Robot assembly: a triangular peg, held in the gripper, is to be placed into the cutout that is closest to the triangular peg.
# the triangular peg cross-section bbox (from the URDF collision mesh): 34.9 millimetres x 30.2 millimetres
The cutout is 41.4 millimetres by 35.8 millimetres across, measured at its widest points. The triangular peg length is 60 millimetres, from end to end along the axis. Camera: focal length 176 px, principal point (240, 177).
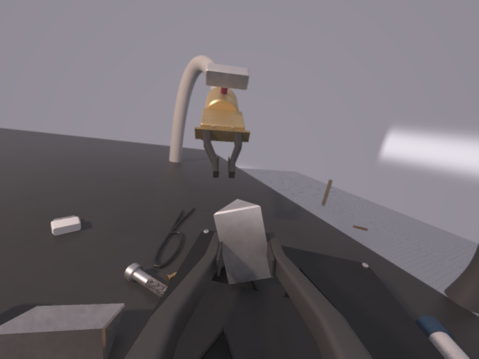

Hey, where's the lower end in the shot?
(250, 273)
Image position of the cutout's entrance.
(234, 272)
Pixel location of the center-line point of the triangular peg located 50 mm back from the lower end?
(239, 217)
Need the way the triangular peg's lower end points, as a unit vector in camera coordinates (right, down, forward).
[0.19, 0.97, 0.15]
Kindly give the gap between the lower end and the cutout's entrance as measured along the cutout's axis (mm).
6 mm
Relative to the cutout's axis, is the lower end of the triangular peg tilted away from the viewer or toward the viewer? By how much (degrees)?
toward, 3°
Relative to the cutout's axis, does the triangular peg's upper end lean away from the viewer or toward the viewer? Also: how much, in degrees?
away, 3°
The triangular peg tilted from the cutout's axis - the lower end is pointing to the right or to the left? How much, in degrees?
right, 21°
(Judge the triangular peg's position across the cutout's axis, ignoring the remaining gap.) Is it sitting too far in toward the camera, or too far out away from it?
Too far in toward the camera
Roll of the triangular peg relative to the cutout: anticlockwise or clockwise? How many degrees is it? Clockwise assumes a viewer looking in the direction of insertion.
anticlockwise, 6°
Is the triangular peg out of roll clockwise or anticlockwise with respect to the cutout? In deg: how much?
anticlockwise, 6°
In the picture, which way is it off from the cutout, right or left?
right
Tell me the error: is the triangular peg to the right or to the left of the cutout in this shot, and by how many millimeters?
To the right, 13 millimeters
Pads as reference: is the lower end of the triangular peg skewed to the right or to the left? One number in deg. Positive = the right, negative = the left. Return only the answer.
11
